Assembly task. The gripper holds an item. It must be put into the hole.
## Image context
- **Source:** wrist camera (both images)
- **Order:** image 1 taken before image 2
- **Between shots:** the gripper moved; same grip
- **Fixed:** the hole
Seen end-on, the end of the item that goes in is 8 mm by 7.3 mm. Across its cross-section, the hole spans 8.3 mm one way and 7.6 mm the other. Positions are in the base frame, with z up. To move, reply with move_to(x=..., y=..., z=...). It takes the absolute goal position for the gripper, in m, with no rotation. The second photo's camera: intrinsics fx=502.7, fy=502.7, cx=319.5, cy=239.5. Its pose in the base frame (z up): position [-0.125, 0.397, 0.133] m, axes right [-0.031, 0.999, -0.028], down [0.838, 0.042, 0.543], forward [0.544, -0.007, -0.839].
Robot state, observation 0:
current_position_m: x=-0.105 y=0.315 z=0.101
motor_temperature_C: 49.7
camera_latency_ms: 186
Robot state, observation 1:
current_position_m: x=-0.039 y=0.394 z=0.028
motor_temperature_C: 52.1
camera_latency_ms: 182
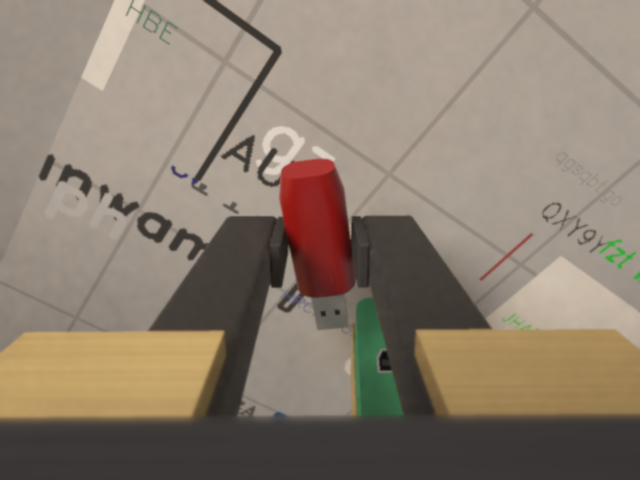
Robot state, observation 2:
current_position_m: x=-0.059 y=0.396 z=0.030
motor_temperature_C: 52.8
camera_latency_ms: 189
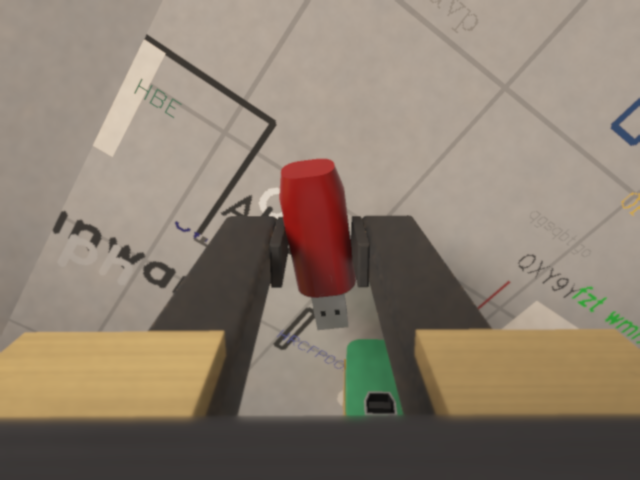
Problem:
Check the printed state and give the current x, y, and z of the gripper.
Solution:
x=-0.059 y=0.396 z=0.030
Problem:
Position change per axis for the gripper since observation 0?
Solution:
x=0.046 y=0.081 z=-0.071
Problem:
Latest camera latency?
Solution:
189 ms
